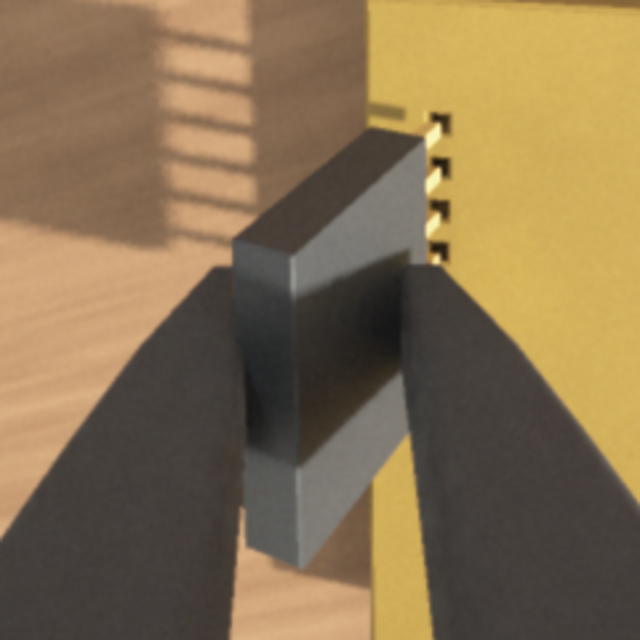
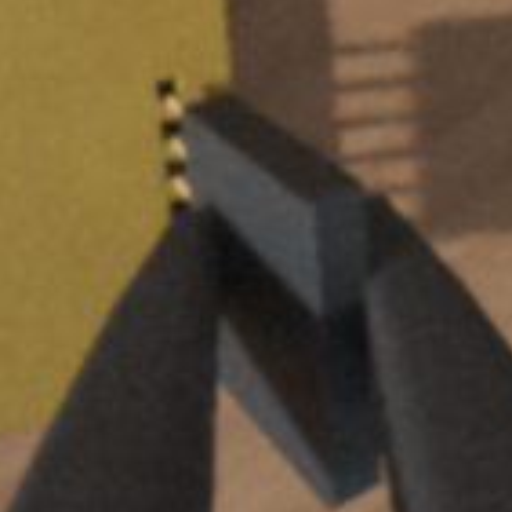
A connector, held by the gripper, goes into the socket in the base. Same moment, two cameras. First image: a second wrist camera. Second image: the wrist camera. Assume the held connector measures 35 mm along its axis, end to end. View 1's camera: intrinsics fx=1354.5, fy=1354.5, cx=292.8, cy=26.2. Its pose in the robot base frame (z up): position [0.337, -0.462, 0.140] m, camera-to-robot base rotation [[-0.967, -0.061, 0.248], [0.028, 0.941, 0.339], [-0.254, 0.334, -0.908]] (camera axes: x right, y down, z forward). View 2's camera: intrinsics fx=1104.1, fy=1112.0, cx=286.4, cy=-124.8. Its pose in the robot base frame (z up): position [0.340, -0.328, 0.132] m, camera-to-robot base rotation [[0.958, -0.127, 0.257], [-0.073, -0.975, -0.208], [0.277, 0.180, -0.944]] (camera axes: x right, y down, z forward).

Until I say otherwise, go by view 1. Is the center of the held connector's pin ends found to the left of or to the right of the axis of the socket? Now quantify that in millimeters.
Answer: Left, 0.3 mm
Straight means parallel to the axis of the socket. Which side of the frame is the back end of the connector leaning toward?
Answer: Left
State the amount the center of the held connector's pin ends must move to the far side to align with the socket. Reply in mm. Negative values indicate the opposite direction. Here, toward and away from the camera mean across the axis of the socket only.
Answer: +0.3
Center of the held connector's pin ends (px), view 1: (432, 238)
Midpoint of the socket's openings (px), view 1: (436, 231)
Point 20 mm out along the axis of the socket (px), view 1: (403, 330)
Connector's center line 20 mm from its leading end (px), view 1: (345, 328)
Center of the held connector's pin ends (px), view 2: (184, 201)
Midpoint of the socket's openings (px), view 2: (179, 189)
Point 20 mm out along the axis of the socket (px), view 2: (215, 276)
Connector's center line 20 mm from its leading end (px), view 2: (268, 278)
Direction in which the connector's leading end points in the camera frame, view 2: [-0.51, -0.15, 0.85]
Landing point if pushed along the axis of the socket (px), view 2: (180, 192)
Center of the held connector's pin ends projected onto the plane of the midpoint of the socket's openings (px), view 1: (435, 228)
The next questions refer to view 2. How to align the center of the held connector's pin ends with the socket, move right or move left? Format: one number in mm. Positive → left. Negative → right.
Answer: +0.1
